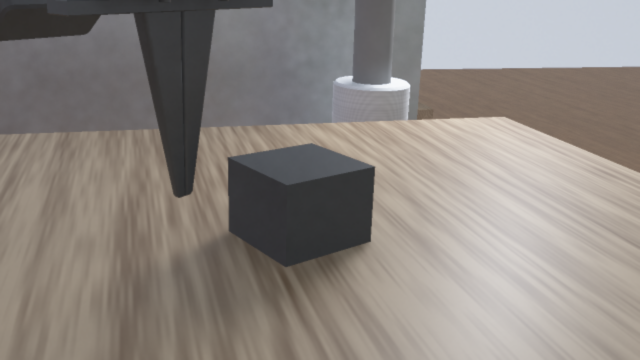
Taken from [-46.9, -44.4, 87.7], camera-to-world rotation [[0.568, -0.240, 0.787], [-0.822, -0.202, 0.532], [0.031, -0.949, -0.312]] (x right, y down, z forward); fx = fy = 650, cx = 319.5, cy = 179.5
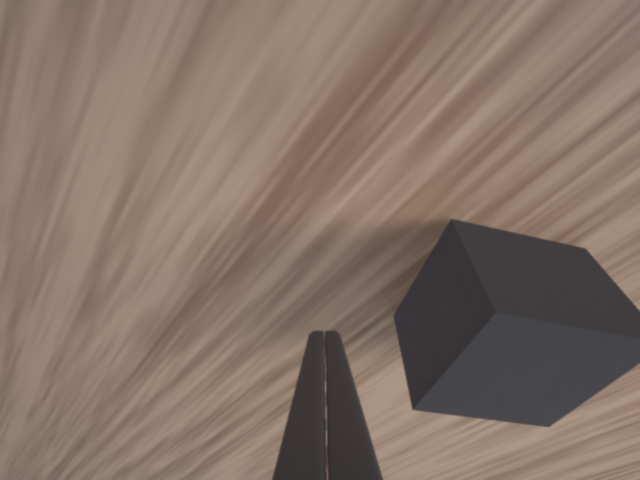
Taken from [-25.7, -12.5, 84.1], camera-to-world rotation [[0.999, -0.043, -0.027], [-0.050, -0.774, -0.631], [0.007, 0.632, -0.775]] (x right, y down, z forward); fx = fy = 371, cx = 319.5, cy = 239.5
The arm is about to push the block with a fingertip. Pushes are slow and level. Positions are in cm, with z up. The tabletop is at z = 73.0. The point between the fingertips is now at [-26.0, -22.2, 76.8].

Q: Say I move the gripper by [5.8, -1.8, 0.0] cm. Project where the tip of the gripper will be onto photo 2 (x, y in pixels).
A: [495, 359]

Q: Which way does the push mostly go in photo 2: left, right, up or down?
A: right

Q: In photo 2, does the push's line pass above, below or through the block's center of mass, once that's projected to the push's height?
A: Through it

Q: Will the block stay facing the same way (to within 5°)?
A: Yes

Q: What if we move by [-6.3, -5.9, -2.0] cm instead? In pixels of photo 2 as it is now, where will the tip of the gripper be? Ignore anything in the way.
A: [194, 380]

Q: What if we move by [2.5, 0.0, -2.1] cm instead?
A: [392, 282]

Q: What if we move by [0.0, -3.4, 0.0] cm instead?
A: [328, 389]

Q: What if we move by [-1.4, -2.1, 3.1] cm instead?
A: [281, 470]

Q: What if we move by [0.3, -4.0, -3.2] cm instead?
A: [332, 330]

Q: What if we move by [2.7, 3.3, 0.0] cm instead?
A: [422, 252]
